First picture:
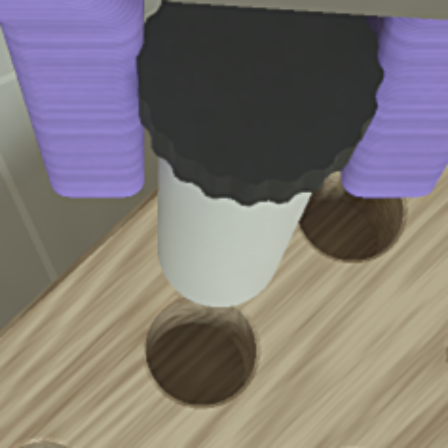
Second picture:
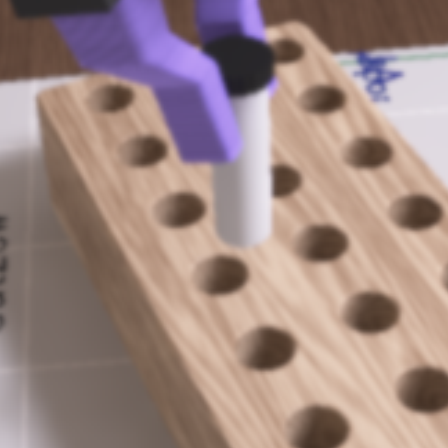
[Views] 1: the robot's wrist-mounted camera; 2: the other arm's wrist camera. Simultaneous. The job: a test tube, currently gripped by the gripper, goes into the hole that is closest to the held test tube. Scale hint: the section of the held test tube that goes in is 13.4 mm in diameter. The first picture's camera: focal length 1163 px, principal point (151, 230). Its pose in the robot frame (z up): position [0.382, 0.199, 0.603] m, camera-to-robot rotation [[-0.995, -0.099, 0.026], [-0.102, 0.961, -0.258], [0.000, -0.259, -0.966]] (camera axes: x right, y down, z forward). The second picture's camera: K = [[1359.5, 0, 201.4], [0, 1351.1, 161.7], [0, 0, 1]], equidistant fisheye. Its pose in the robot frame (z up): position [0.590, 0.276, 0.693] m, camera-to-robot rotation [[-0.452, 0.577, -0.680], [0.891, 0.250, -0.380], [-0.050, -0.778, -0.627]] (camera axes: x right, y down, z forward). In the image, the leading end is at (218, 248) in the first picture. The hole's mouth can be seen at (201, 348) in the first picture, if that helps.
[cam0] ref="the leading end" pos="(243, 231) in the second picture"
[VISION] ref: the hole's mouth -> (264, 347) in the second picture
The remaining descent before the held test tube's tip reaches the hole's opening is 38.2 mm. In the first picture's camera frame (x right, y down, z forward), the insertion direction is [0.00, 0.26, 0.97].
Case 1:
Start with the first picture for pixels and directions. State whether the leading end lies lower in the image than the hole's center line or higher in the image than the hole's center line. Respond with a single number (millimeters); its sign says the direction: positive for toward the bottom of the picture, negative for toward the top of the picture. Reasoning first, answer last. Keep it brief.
Leading end at (218, 248), hole at (201, 348)
Gap along the axis ≈ 38.2 mm
Pushed straight in, it lands at (203, 315)
Its miss has a component of 33.6 px toward the top of the picture
Scale that way ≈ 7.06 px/mm
Offset = 33.6 / 7.06 = 4.8 mm
Answer: -4.8
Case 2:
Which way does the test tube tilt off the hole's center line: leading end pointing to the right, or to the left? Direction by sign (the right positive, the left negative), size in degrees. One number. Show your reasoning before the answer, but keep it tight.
Leading end at (218, 248)
50 mm back along its center line: (259, 67)
If it were straight, that would be at (259, 67)
The difference has a component of 0.0 px to the left
At about 14.74 px/mm, that's 0.0 / 14.74 = 0.0 mm
Its rear end leans asin(0.0 / 50) = 0° that way
Answer: 0
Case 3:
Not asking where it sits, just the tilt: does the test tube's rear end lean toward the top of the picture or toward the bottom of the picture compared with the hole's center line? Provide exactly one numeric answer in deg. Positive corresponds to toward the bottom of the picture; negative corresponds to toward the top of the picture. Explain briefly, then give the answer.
Leading end at (218, 248)
50 mm back along its center line: (259, 67)
If it were straight, that would be at (259, 67)
The difference has a component of 0.0 px toward the top of the picture
At about 13.77 px/mm, that's 0.0 / 13.77 = 0.0 mm
Its rear end leans asin(0.0 / 50) = 0° that way
Answer: 0
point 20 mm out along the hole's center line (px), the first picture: (207, 322)
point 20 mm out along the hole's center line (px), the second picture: (263, 291)
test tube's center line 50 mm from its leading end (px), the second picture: (235, 56)
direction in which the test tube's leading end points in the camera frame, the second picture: [0.05, 0.78, 0.63]
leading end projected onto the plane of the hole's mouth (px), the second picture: (247, 342)
